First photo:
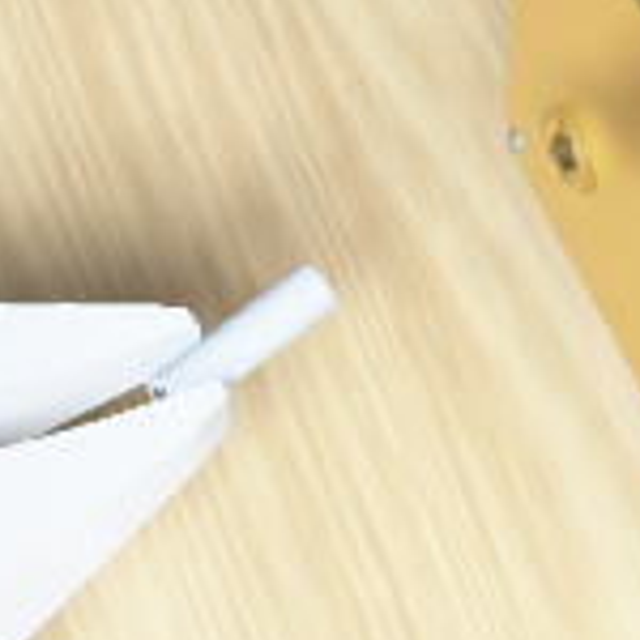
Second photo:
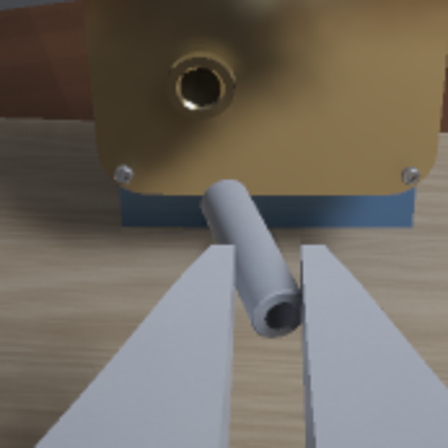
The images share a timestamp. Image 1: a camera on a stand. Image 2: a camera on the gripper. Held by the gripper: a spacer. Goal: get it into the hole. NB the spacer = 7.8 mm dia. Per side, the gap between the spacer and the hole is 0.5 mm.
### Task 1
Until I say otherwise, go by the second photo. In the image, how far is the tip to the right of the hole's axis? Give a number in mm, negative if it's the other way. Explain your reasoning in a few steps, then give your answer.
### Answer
Tip at (224, 200), hole at (200, 88)
Gap along the axis ≈ 42.2 mm
Pushed straight in, it lands at (234, 86)
Its miss has a component of 33.5 px to the right
Scale that way ≈ 4.82 px/mm
Offset = 33.5 / 4.82 = 7.0 mm
Answer: 7.0

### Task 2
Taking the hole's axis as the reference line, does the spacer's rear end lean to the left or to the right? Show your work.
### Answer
Tip at (224, 200)
20 mm back along its center line: (262, 278)
If it were straight, that would be at (217, 281)
The difference has a component of 44.3 px to the right
At about 7.16 px/mm, that's 44.3 / 7.16 = 6.2 mm
Its rear end leans asin(6.2 / 20) = 18° that way, so its tip points to the left
Answer: right

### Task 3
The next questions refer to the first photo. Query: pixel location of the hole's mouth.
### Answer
(561, 153)

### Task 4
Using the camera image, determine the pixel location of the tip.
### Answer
(316, 286)

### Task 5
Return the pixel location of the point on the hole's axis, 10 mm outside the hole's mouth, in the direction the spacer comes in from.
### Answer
(500, 175)

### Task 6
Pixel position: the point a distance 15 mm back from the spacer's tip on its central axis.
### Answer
(235, 348)

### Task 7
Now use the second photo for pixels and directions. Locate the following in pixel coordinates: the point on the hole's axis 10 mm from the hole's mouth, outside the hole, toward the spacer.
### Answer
(196, 110)

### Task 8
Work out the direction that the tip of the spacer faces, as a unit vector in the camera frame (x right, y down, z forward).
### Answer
[-0.30, -0.41, 0.86]

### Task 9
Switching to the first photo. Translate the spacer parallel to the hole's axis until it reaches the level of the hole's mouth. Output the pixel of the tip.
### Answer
(582, 188)

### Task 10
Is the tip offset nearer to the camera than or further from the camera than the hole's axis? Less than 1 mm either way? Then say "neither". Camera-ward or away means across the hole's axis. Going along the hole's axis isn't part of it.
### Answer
nearer
